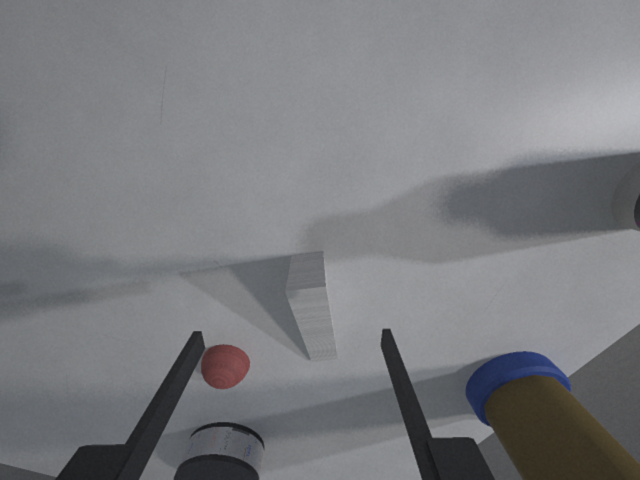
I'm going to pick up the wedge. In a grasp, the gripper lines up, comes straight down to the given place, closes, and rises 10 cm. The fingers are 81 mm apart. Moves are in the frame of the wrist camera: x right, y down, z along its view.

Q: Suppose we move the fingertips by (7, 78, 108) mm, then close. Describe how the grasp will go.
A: The fingers miss it, and close on air.

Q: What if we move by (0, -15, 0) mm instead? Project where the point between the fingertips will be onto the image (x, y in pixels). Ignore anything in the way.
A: (293, 303)

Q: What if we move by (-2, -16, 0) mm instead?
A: (287, 301)
